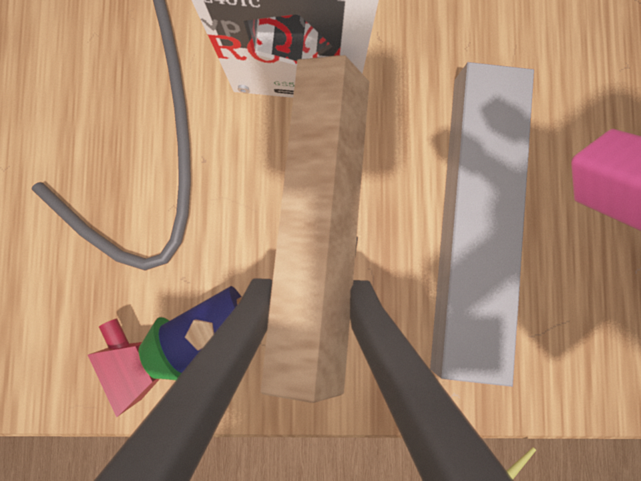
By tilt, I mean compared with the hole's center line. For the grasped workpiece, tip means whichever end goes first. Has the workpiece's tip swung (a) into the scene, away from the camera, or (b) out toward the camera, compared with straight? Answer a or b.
a
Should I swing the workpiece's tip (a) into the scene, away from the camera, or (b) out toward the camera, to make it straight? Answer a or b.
b
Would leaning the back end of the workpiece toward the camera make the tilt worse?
Yes
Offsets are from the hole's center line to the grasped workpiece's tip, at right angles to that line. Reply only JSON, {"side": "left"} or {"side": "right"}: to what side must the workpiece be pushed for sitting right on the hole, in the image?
{"side": "left"}
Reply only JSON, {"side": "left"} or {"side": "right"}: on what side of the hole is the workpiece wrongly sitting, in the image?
{"side": "right"}
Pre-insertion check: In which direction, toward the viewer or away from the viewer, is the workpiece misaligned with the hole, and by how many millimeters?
Away from the viewer, 6.4 mm
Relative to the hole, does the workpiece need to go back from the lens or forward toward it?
Forward toward the lens, 6.4 mm.
